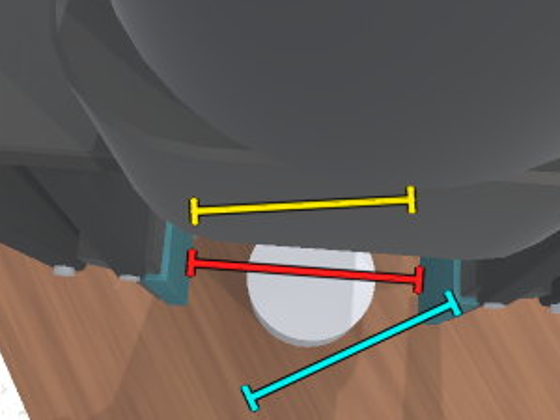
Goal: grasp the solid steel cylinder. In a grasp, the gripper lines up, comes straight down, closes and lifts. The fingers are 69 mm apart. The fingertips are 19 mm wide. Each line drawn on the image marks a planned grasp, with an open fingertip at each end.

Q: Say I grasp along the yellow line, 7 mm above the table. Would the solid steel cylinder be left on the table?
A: Yes
